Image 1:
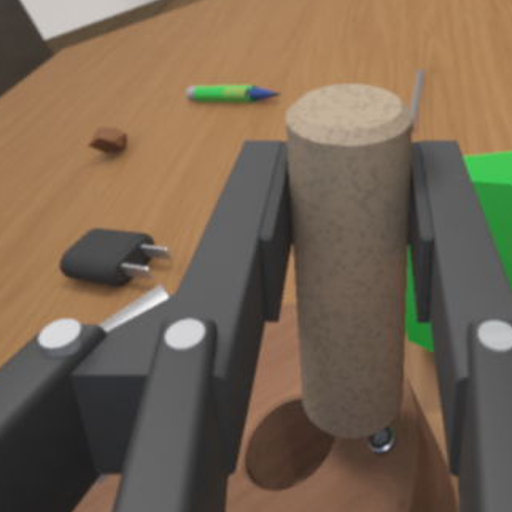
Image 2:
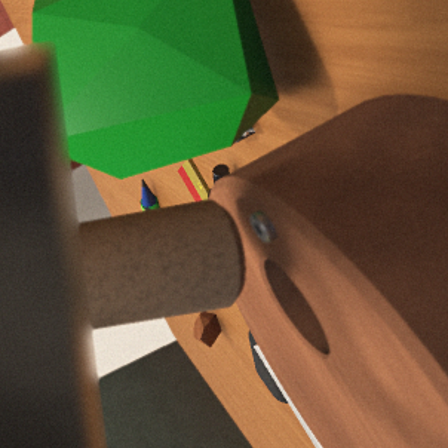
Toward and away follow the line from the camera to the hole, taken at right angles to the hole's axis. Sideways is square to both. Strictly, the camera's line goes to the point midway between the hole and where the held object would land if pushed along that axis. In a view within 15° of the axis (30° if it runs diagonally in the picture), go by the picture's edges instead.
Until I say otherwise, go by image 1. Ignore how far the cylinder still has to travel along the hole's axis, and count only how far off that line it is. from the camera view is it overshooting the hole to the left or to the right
to the right

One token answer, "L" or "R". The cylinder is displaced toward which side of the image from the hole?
R

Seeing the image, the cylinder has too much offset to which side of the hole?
The right

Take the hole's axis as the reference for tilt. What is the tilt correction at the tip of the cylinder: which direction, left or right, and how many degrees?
Right, 17.7°
